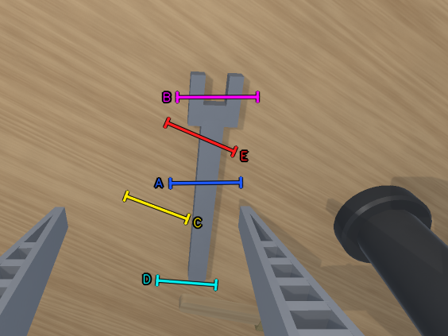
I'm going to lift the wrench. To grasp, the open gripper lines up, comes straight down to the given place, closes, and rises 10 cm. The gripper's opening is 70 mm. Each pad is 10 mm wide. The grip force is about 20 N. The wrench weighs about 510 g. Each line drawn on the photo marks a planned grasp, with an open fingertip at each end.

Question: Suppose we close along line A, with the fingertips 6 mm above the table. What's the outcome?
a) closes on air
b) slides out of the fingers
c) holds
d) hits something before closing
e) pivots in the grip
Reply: c
